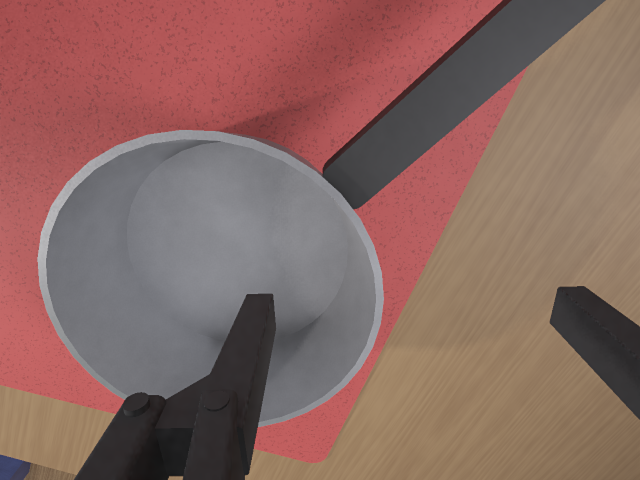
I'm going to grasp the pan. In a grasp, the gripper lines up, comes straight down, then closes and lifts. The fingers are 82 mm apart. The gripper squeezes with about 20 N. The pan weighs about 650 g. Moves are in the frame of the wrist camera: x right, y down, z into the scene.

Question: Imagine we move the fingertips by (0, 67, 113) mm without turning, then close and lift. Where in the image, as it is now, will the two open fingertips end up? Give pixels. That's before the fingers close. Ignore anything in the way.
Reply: (297, 389) and (436, 387)

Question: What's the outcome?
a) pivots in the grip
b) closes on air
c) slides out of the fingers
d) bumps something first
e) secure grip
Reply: d
